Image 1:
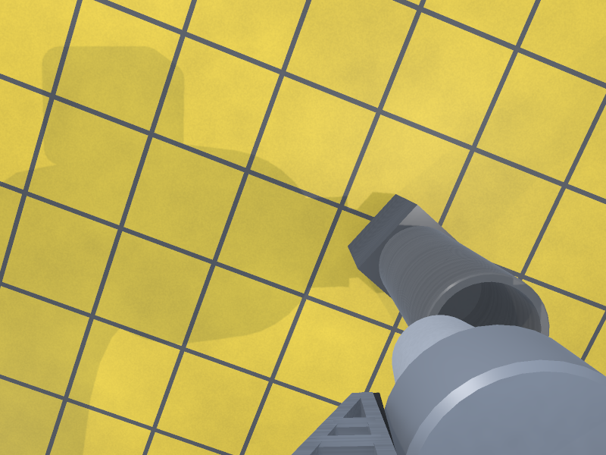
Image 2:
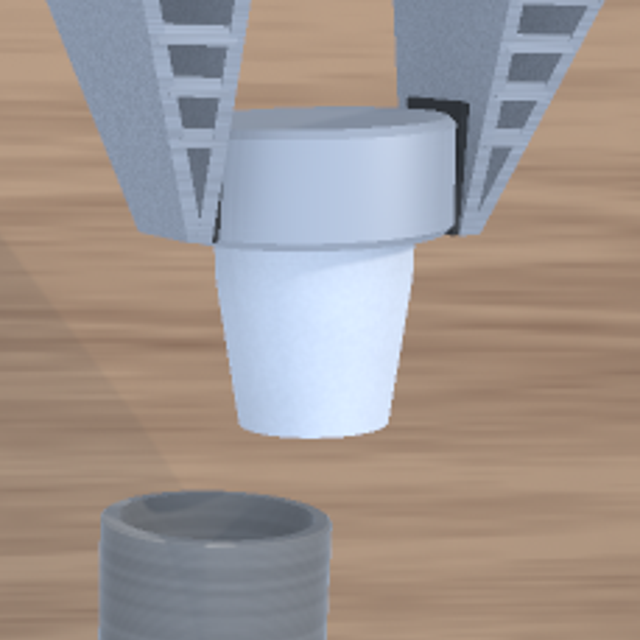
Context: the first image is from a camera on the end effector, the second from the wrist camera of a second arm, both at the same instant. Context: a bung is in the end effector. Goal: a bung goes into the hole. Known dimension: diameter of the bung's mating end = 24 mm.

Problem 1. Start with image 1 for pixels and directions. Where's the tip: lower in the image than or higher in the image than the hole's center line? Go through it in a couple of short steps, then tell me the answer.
Tip at [437, 358], hole at [486, 334]
Gap along the axis ≈ 10.6 mm
Pushed straight in, it lands at [423, 337]
Its miss has a component of 3.5 px down in the image
Scale that way ≈ 4.2 px/mm
Offset = 3.5 / 4.2 = 0.8 mm
Final answer: lower
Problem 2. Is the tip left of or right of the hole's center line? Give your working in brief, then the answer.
Tip at [437, 358], hole at [486, 334]
Gap along the axis ≈ 10.6 mm
Pushed straight in, it lands at [423, 337]
Its miss has a component of 62.6 px left
Scale that way ≈ 4.42 px/mm
Offset = 62.6 / 4.42 = 14.2 mm
Final answer: left
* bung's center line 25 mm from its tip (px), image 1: [491, 431]
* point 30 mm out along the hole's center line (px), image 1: [557, 406]
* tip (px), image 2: [313, 421]
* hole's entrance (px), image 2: [216, 515]
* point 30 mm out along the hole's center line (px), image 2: [224, 270]
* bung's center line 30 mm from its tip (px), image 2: [314, 176]
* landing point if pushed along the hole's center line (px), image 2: [309, 504]
